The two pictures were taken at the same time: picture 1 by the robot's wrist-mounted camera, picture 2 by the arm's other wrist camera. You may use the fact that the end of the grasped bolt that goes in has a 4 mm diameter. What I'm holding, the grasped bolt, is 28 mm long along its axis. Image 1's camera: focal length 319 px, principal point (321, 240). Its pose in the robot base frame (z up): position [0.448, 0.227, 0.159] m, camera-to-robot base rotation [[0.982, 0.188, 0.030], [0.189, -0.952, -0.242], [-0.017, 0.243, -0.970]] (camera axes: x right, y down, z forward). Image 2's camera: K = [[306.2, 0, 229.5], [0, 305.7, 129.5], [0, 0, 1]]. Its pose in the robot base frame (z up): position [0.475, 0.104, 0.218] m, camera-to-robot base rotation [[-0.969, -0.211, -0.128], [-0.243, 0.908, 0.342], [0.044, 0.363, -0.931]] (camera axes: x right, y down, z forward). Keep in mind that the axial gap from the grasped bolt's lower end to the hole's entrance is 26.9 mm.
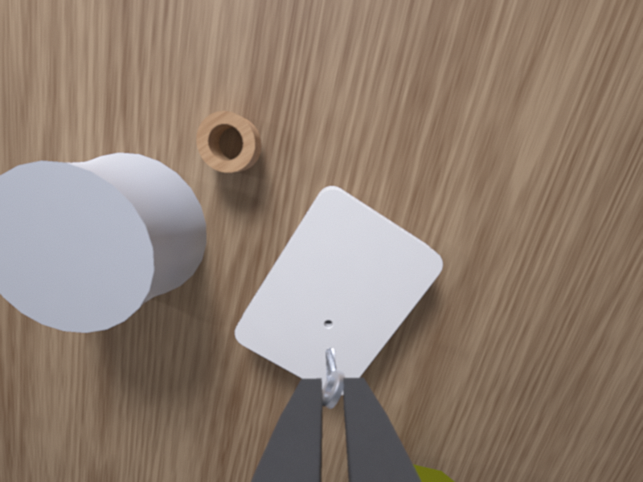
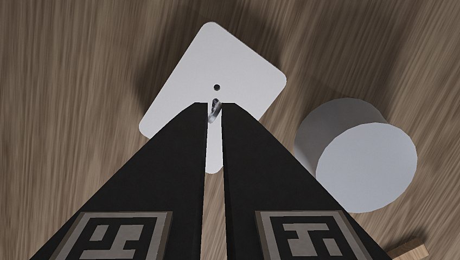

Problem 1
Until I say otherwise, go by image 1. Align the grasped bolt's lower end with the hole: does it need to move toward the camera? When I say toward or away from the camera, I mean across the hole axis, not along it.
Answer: no
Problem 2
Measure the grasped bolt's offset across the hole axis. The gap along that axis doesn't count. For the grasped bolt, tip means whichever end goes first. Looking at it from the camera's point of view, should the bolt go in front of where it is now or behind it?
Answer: behind
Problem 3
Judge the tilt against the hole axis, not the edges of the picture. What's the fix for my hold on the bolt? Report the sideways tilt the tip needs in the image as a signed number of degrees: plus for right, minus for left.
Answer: 2°
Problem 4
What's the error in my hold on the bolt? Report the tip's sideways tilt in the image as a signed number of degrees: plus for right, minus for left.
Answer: -2°
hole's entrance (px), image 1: (328, 324)
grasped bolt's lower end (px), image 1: (330, 351)
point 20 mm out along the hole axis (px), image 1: (328, 347)
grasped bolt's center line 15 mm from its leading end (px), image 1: (331, 375)
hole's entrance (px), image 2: (216, 87)
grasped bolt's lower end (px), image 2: (215, 101)
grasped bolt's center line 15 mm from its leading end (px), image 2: (215, 108)
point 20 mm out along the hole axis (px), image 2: (217, 95)
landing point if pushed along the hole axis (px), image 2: (215, 90)
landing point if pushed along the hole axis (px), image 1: (329, 320)
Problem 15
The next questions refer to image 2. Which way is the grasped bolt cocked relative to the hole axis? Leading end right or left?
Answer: right
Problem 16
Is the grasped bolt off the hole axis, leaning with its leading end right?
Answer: yes
